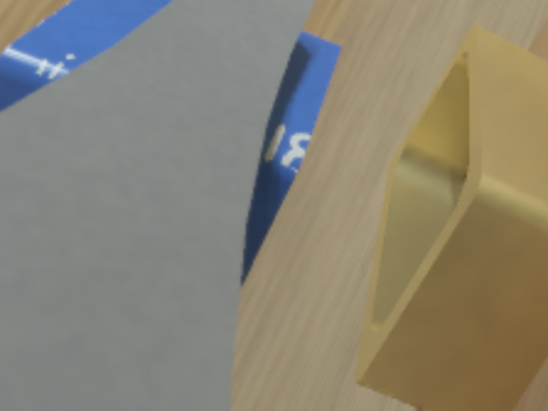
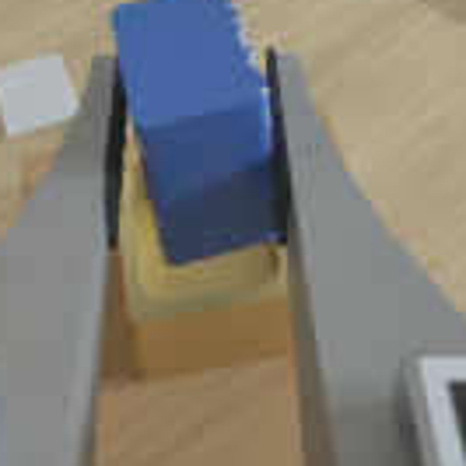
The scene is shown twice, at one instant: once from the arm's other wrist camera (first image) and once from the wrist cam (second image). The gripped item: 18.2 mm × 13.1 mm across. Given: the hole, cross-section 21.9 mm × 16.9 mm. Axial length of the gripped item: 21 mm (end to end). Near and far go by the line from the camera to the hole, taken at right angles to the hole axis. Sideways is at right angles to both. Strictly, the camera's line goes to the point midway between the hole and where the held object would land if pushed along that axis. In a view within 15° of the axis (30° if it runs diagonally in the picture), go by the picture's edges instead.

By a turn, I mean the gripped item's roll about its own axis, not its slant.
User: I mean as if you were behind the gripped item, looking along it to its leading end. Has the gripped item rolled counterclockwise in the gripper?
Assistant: yes
